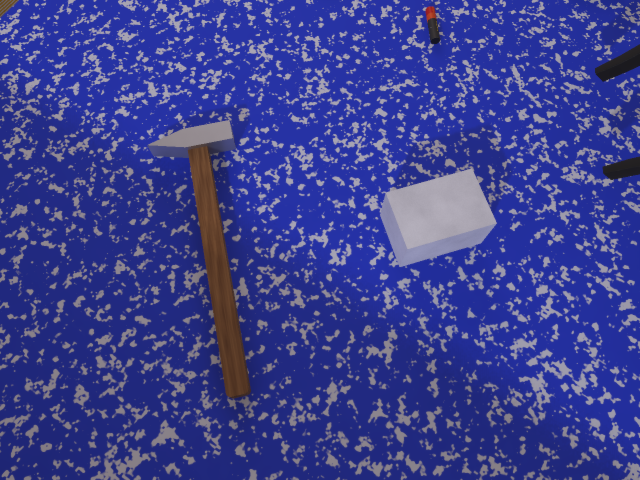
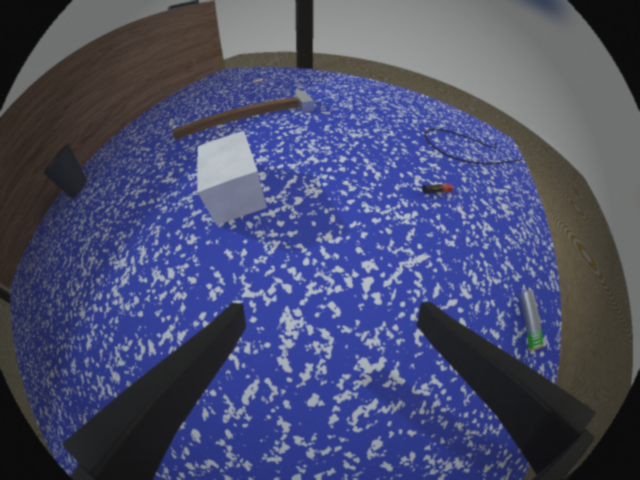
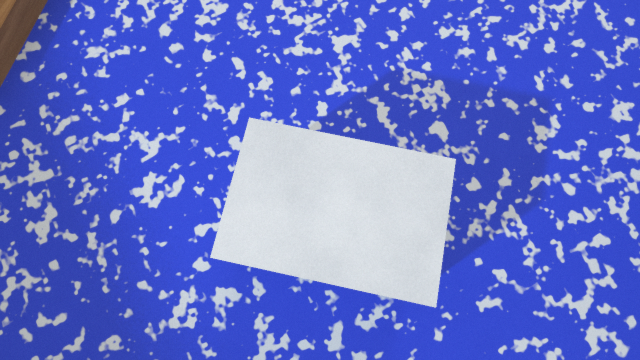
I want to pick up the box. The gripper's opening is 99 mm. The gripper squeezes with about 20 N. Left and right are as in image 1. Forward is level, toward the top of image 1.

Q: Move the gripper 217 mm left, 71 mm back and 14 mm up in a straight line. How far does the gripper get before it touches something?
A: All the way
